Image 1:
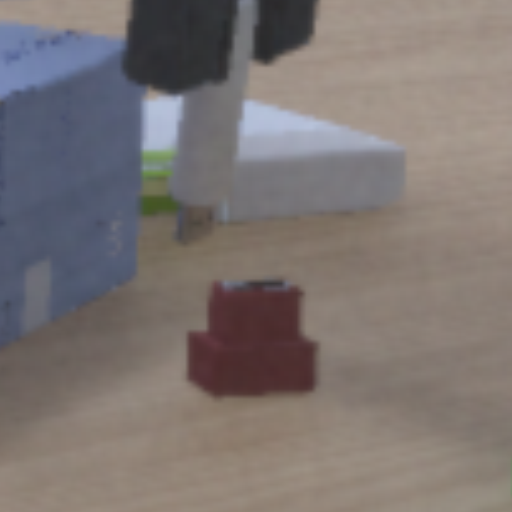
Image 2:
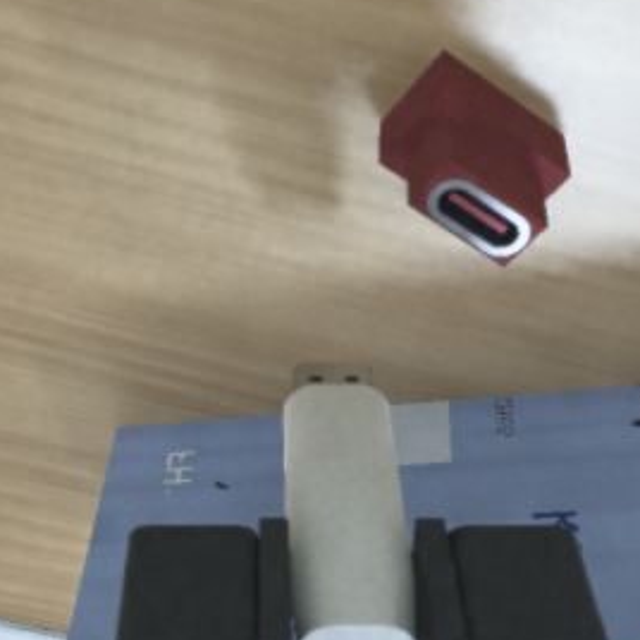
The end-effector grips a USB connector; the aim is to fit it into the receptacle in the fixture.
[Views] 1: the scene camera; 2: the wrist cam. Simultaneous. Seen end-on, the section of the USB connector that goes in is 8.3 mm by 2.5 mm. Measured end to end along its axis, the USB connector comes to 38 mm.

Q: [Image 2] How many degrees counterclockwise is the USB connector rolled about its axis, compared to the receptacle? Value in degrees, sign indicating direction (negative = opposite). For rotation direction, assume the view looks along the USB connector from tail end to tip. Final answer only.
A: 34

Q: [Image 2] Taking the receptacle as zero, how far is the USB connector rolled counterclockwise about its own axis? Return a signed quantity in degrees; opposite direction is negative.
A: 34

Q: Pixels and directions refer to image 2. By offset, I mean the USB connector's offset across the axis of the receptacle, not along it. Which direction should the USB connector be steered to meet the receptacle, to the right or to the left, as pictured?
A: It should be steered to the right.

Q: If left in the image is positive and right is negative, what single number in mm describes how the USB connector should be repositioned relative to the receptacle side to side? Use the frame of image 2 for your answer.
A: -14 mm

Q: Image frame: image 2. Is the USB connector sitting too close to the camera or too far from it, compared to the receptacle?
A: Too far

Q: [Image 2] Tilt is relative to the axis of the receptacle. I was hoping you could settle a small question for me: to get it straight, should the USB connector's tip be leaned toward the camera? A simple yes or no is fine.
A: Yes

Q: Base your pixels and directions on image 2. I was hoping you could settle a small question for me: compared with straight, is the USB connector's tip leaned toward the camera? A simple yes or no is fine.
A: No
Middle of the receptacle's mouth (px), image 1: [256, 285]
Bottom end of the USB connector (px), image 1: [193, 237]
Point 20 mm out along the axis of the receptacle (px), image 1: [265, 151]
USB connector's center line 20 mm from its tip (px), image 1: [211, 113]
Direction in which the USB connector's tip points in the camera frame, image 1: [-0.20, 0.90, 0.40]
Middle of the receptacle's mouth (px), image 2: [478, 218]
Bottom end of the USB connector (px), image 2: [332, 370]
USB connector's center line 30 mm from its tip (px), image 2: [350, 576]
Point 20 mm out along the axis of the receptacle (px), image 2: [490, 365]
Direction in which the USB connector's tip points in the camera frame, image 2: [0.00, -0.61, 0.79]
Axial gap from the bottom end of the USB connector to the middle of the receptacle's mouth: 1 mm
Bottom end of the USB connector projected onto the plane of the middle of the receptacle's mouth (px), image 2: [332, 361]
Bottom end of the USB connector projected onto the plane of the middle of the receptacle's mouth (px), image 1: [193, 247]
